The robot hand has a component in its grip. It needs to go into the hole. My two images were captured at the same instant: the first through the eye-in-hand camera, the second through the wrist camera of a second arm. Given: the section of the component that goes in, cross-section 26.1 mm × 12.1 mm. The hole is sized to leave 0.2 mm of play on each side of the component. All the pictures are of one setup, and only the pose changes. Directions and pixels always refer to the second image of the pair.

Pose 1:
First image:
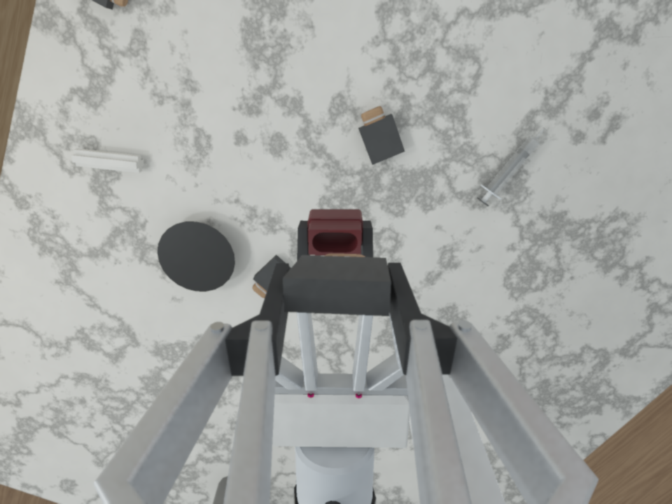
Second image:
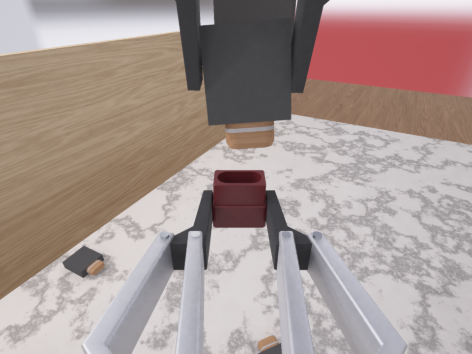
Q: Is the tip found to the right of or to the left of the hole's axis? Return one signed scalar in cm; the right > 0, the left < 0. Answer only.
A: 0.58
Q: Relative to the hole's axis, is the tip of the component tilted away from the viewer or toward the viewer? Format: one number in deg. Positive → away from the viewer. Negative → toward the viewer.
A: -13
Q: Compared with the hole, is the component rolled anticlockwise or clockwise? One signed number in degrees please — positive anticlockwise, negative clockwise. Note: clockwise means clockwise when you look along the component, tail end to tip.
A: 0
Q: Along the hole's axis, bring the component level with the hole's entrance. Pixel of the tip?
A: [249, 179]

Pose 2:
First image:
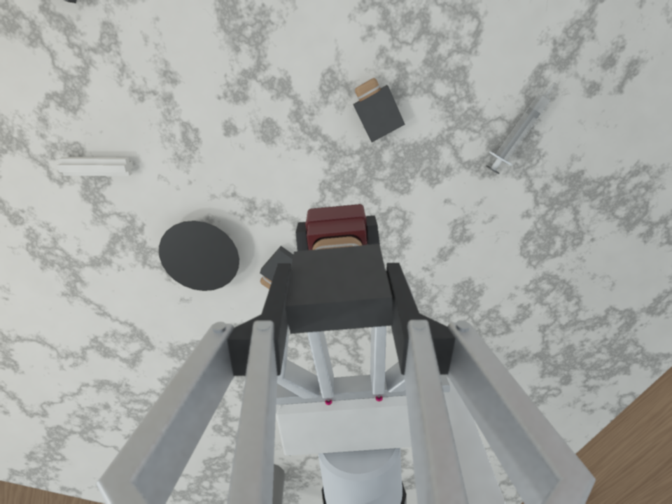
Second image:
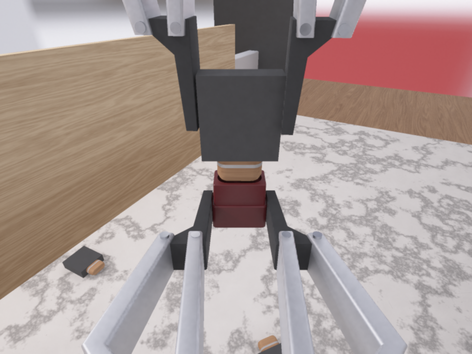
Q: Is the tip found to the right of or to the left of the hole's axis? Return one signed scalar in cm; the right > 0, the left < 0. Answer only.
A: -0.01
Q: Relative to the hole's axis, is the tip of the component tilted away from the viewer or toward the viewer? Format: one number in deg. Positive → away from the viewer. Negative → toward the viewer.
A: 0
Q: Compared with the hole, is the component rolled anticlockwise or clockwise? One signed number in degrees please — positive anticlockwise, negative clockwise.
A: 0
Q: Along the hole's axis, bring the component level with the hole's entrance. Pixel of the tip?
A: [239, 177]

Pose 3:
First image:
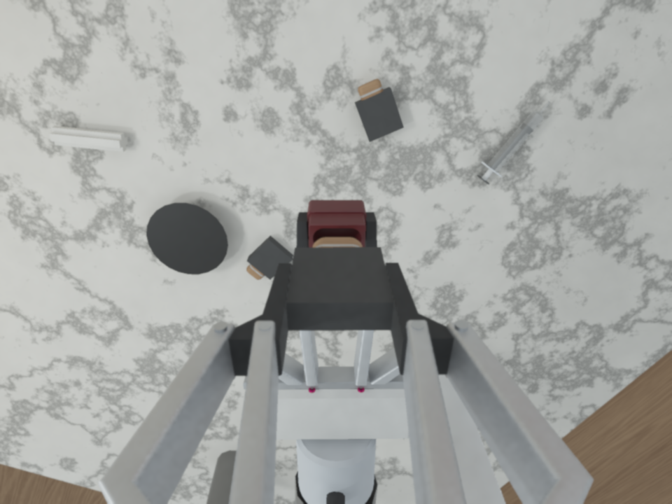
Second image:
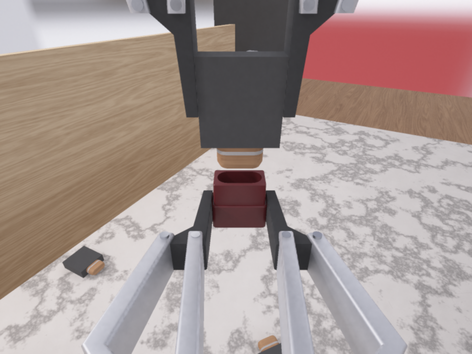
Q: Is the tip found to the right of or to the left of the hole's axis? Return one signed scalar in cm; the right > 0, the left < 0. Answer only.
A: 0.00
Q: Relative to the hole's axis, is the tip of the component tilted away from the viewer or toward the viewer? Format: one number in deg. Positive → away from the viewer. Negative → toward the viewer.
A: 0
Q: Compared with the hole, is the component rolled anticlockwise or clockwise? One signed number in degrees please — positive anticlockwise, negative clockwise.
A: 0
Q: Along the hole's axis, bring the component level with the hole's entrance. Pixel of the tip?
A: [239, 177]

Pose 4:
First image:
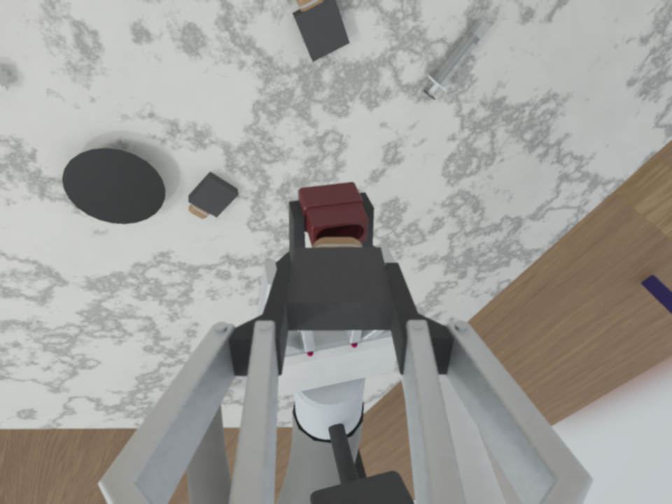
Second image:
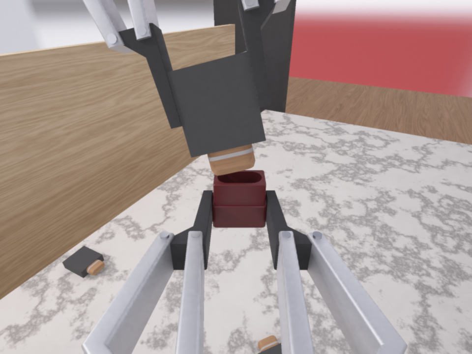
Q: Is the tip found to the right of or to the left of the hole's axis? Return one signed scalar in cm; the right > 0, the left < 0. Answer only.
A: -0.31
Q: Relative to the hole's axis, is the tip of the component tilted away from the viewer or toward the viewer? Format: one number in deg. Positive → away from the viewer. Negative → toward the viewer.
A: -17
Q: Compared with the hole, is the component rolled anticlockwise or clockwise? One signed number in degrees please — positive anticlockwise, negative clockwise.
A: 0
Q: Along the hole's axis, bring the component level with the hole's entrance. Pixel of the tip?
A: [234, 178]

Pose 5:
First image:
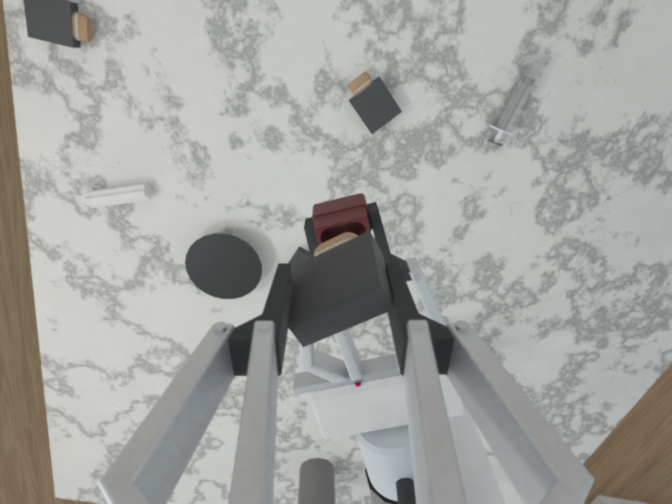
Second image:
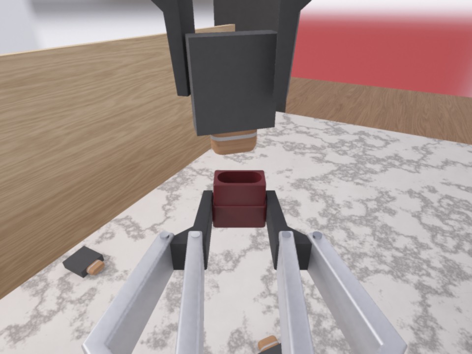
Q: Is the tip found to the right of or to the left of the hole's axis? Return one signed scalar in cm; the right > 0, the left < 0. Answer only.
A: -0.33
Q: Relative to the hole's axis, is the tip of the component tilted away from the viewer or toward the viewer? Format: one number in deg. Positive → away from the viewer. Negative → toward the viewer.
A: 0
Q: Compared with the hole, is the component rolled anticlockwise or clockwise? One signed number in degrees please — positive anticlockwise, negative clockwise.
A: 14
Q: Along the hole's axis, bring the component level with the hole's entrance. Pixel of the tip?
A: [234, 174]

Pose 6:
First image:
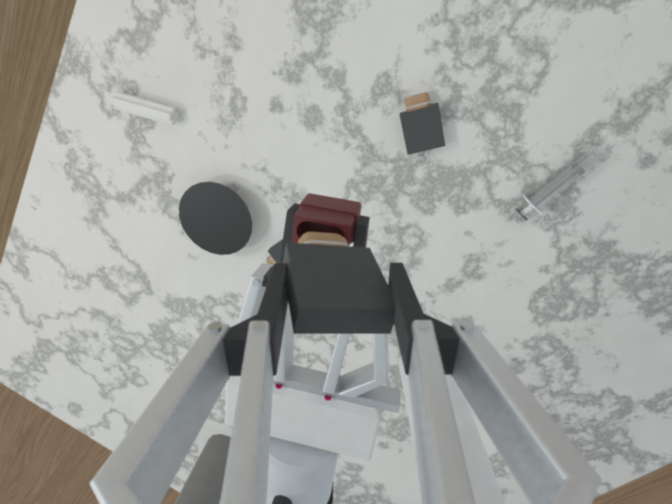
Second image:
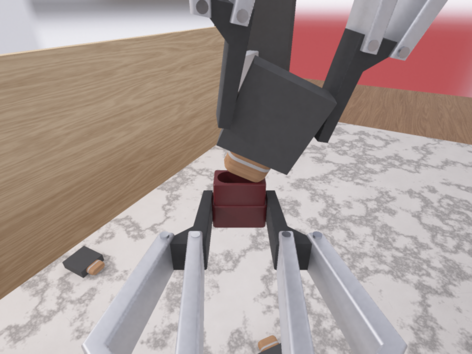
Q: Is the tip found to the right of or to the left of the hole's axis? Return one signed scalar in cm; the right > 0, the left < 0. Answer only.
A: 0.19
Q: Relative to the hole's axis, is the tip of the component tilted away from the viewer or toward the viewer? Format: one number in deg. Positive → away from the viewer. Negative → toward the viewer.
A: 5
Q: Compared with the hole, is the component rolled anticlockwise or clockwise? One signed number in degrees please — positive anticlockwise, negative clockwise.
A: -5
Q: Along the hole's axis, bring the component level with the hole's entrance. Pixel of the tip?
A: [242, 178]
